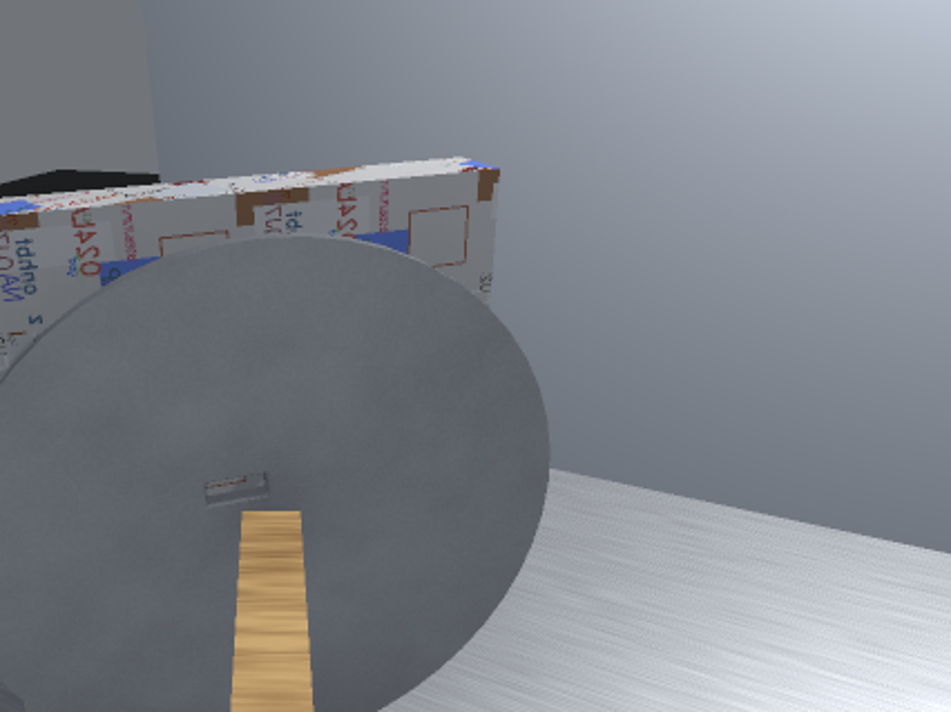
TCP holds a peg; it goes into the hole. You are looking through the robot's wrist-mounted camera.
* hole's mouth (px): [237, 489]
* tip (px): [271, 520]
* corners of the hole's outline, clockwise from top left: [206, 484], [266, 474], [267, 494], [208, 505]
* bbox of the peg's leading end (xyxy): [242, 511, 300, 529]
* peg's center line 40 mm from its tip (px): [271, 674]
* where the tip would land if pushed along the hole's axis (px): [269, 515]
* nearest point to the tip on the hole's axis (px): [238, 494]
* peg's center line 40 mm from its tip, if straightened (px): [324, 666]

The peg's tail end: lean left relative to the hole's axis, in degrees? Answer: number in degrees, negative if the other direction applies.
13

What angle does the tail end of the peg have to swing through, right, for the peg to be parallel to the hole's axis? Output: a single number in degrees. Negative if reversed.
13

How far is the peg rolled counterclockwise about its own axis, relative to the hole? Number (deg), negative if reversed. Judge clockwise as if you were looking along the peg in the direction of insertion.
-3

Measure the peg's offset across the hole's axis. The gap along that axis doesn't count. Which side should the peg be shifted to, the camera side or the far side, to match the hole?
The camera side, 9.7 mm.

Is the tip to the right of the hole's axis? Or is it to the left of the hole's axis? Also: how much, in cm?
right, 0.49 cm

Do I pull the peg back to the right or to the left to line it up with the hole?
left
